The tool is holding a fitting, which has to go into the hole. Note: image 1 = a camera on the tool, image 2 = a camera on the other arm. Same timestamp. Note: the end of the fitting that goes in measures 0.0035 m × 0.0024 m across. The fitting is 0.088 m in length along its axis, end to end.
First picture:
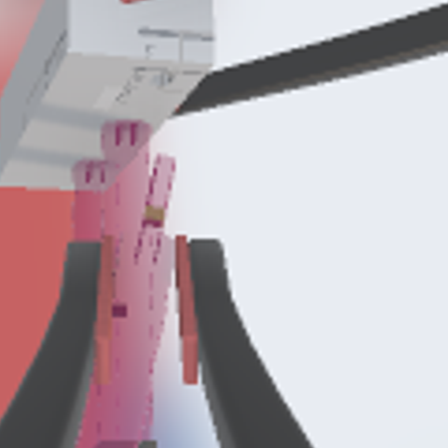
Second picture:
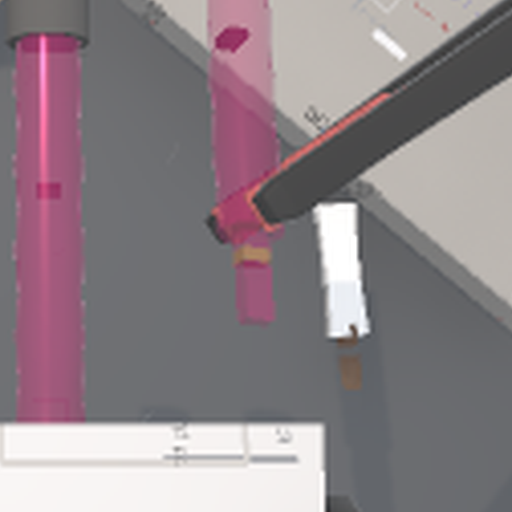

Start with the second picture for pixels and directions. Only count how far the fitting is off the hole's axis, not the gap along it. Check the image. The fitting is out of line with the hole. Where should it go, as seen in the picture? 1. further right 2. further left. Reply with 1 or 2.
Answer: 2
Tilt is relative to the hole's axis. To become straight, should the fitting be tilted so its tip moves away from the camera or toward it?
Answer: It should be tilted so its tip moves away from the camera.
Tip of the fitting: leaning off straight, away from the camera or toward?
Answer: Toward
